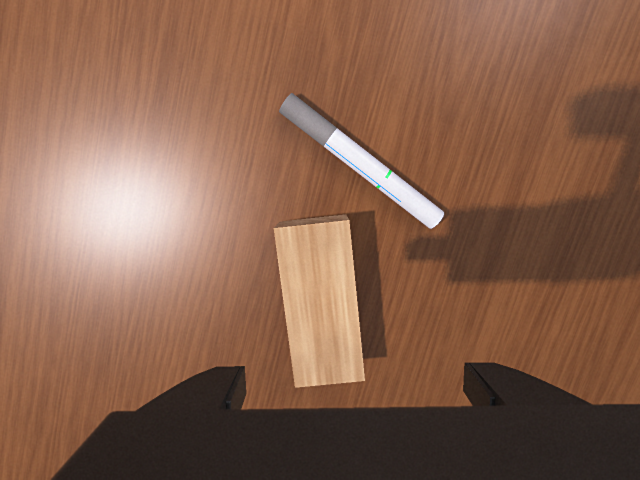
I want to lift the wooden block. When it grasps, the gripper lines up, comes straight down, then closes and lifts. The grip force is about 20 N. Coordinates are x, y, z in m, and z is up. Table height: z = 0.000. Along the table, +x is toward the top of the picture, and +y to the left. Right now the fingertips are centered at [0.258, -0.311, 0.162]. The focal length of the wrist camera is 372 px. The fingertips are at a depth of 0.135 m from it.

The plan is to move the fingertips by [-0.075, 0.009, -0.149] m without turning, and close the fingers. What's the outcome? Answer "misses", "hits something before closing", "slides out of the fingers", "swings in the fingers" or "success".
success
